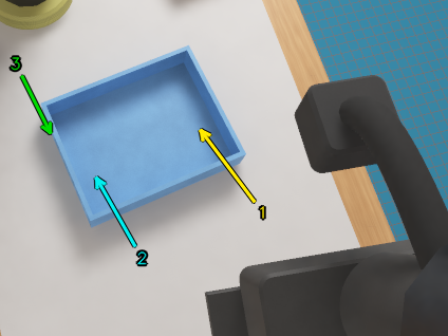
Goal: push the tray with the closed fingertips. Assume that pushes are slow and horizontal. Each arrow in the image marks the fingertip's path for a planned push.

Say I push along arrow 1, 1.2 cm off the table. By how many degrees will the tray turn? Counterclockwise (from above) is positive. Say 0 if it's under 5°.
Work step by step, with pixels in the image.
The push goes from (254, 201) to (201, 130).
In the image, it goes mostly up.
The center of mass is at (141, 135).
The push's line passes right of the center of mass.
Pushing up, right of the center of mass, turns it counterclockwise.
Answer: 21
